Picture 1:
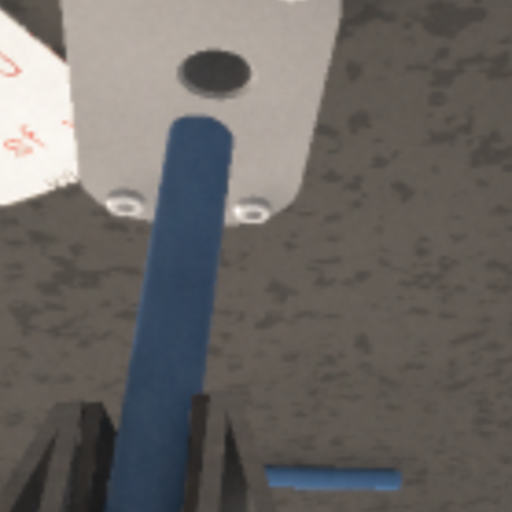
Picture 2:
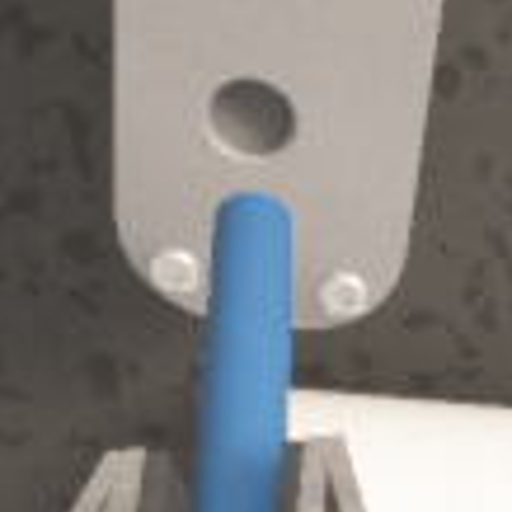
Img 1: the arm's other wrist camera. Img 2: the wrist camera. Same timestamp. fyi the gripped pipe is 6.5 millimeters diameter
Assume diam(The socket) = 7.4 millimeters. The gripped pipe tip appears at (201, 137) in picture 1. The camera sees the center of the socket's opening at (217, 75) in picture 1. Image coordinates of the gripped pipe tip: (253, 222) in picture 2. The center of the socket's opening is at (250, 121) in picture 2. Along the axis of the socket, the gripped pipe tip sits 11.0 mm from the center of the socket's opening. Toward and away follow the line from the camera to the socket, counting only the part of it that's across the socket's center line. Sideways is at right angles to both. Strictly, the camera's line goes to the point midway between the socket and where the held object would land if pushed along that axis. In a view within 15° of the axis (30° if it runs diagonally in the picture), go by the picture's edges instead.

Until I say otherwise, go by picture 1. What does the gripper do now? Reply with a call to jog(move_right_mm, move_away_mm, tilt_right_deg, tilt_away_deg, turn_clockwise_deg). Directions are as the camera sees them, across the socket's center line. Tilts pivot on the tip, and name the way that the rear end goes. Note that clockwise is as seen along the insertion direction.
jog(1.7, 4.0, 6, 8, 0)
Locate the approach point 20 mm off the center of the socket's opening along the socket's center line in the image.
(218, 235)
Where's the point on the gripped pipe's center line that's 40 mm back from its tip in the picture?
(149, 495)
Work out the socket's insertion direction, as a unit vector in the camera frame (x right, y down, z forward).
[-0.09, -0.92, 0.38]
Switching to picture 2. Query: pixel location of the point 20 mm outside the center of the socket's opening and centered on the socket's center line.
(216, 232)
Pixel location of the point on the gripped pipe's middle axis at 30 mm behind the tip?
(241, 487)
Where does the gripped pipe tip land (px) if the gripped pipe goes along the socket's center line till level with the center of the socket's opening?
(269, 163)
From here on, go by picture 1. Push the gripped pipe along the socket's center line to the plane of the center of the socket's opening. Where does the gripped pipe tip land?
(201, 50)
